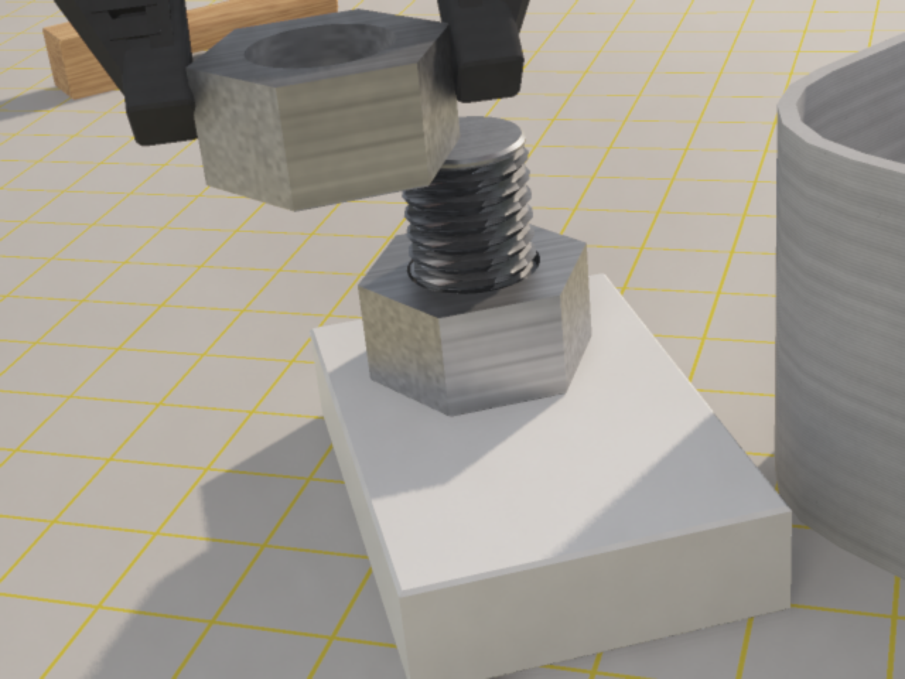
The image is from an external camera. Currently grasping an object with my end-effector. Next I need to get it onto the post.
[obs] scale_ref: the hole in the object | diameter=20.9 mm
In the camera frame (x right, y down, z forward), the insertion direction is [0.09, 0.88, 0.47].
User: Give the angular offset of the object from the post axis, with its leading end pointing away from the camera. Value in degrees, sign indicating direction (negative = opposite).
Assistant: -1
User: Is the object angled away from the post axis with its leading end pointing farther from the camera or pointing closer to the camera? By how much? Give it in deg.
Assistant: 1° closer
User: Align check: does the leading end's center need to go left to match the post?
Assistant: no
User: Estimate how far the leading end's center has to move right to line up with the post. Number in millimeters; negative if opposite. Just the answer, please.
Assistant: 18.5
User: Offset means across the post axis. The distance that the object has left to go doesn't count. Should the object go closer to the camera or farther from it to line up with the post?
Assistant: Farther
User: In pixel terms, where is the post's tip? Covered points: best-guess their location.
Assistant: [461, 137]
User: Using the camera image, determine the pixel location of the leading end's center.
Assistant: [335, 162]
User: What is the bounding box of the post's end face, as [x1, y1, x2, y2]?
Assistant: [401, 116, 521, 159]
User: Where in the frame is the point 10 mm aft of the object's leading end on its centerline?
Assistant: [326, 94]
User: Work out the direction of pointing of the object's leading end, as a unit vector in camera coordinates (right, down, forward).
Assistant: [0.09, 0.89, 0.45]
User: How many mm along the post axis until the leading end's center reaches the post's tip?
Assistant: 2.9 mm
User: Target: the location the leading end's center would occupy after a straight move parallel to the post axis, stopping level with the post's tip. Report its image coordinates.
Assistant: [338, 181]
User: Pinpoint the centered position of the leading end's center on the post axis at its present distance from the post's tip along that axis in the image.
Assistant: [459, 119]
